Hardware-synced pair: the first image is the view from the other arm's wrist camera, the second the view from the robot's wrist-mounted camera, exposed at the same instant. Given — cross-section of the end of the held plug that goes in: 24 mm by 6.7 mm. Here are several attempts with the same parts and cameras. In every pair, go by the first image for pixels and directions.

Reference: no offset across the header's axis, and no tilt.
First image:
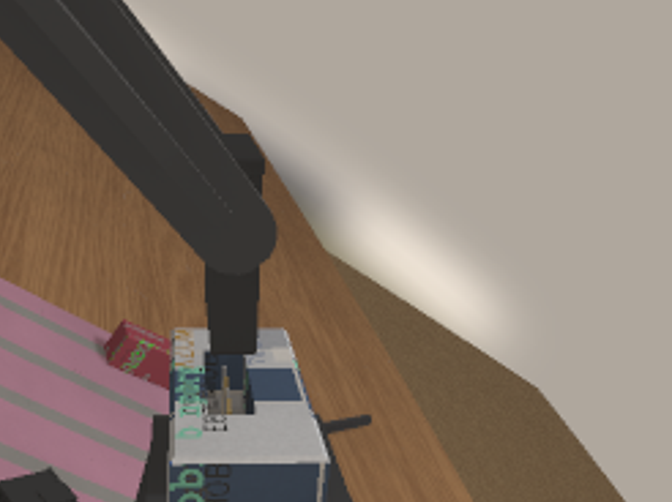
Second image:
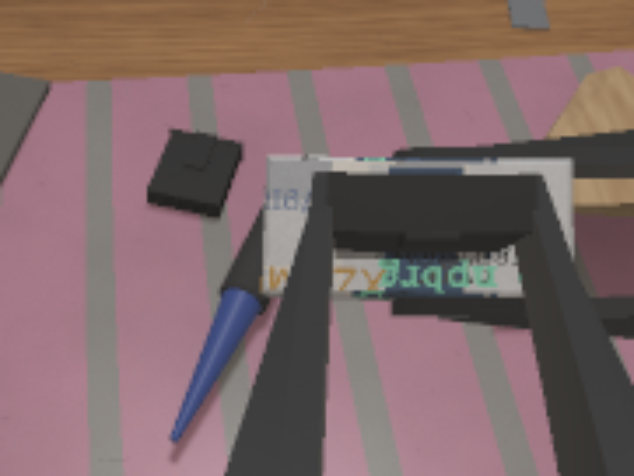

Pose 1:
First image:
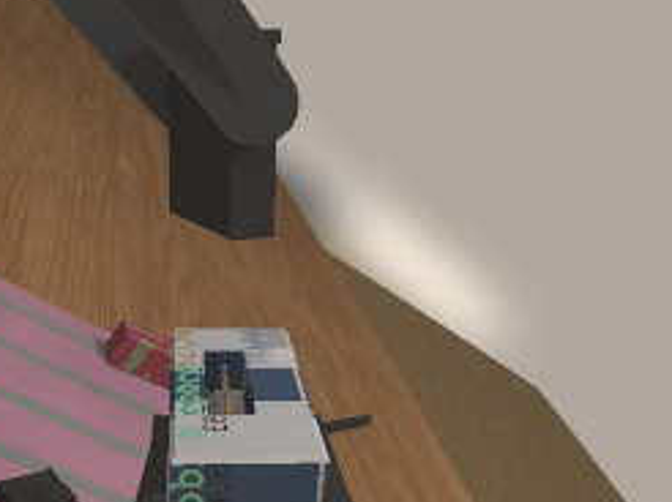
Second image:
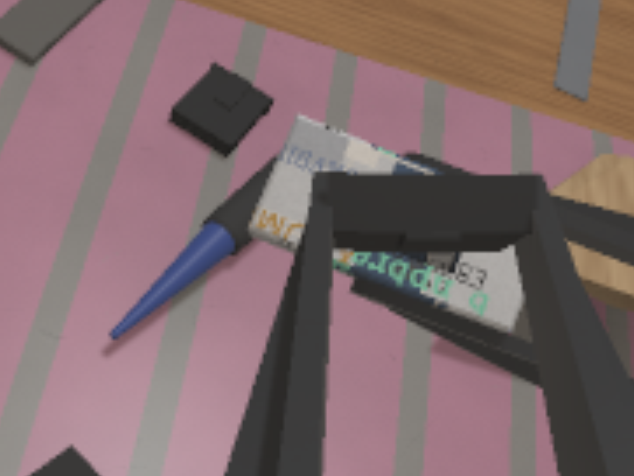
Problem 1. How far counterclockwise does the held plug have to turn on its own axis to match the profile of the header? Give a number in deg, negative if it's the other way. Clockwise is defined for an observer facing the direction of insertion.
-20.7

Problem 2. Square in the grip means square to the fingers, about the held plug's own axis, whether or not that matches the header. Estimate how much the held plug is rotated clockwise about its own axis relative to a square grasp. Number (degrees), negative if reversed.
0.0

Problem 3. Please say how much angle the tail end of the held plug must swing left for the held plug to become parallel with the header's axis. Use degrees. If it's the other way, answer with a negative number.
-0.5

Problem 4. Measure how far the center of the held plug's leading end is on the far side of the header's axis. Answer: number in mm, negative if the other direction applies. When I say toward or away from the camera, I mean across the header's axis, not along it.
-2

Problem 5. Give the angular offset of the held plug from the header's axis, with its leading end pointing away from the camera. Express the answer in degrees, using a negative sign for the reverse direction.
-3.2
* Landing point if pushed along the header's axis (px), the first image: (214, 383)

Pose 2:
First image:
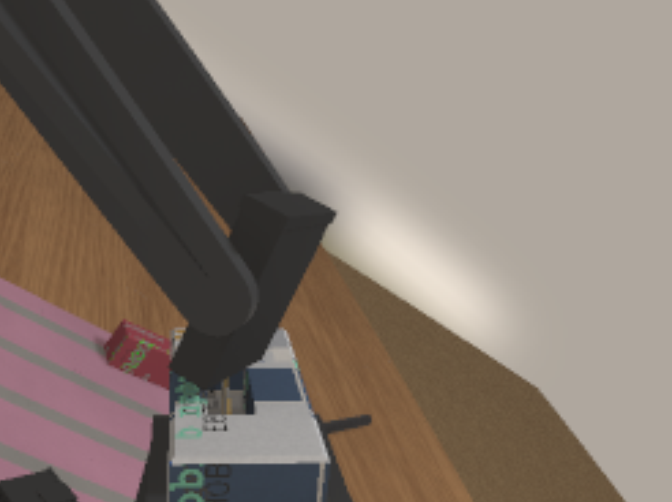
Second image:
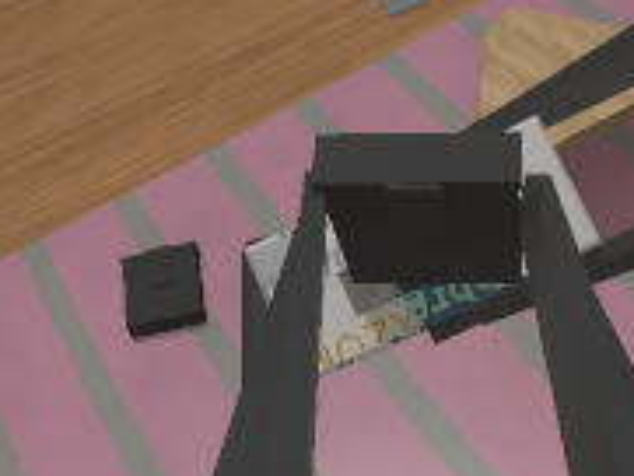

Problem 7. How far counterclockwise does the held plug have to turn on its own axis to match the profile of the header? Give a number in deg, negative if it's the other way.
28.4

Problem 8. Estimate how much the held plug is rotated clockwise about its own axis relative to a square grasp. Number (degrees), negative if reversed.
4.6

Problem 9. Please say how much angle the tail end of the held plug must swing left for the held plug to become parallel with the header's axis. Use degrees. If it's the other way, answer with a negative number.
23.0

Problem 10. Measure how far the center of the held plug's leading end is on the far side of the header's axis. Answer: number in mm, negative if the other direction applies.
-1
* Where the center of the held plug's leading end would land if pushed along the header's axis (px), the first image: (217, 383)

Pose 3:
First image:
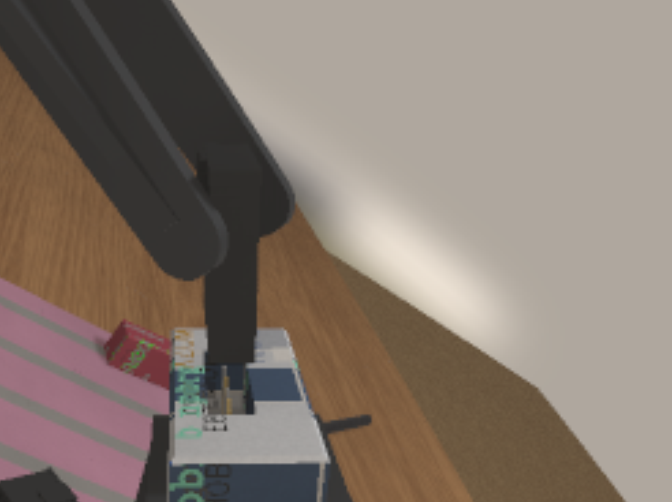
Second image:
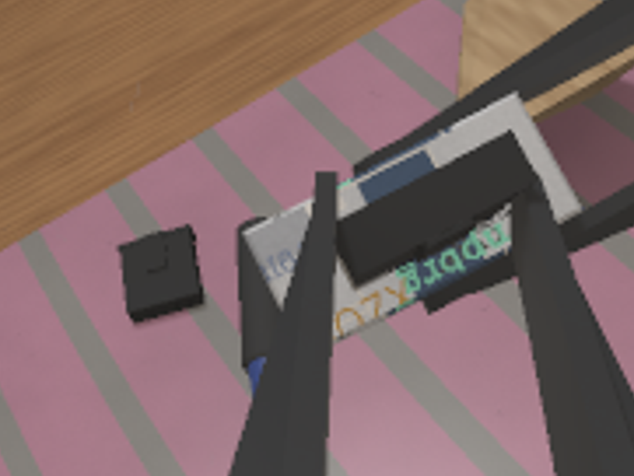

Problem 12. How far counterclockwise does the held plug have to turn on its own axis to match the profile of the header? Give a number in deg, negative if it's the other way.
0.0

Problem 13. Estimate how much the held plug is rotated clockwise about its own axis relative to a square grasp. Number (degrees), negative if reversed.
-28.6

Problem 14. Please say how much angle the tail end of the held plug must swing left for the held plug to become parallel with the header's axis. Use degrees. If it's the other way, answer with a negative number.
-0.2

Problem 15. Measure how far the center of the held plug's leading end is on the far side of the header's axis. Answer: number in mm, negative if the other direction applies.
0

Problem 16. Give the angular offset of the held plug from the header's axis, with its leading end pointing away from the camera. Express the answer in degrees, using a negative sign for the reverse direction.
0.3
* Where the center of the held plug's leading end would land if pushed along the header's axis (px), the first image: (226, 379)
